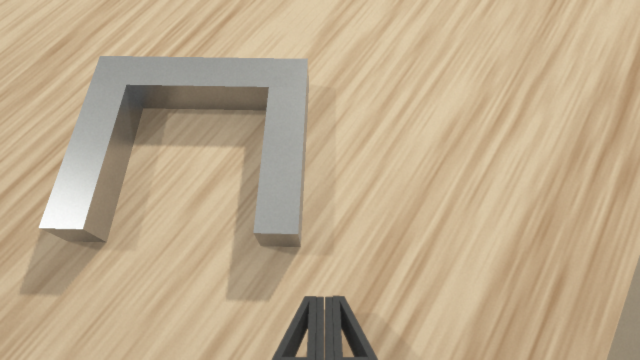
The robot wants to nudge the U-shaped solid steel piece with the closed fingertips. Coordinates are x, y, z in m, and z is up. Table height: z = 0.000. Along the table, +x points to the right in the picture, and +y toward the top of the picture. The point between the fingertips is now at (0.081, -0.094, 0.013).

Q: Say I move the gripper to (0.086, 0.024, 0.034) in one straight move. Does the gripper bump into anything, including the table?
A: No.
